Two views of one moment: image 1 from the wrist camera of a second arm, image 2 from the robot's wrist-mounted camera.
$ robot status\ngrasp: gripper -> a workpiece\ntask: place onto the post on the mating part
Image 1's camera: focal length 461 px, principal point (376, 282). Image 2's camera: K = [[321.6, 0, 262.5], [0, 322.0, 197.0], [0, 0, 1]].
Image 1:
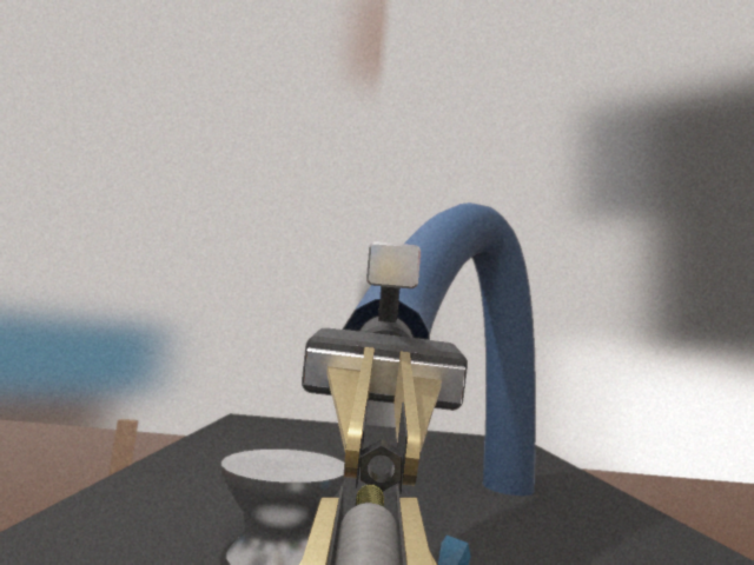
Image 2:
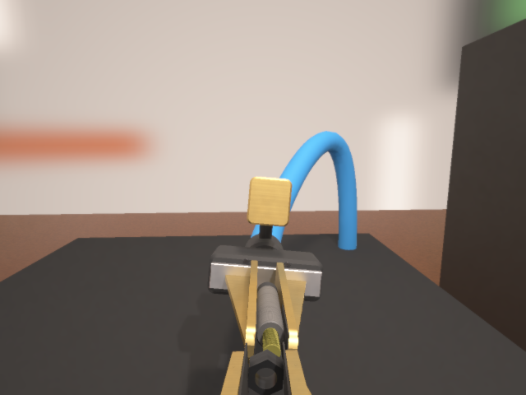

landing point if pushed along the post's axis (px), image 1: (381, 490)
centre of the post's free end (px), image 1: (369, 498)
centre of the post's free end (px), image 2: (271, 353)
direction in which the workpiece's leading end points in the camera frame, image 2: [-0.01, -0.10, 1.00]
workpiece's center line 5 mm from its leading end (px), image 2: (265, 375)
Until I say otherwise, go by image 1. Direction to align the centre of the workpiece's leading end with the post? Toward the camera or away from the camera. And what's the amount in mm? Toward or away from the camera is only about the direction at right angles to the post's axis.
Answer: 2.2 mm away
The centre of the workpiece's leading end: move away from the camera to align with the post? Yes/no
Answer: yes
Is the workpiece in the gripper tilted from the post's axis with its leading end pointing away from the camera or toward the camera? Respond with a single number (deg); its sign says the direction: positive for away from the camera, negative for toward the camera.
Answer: -4
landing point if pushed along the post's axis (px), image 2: (264, 347)
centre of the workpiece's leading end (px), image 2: (265, 366)
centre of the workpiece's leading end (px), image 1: (381, 468)
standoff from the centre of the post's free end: 14.9 mm
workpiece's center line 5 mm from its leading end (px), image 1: (381, 463)
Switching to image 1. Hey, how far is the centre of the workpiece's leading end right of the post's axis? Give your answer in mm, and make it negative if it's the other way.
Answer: 3.2
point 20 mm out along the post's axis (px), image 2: (274, 380)
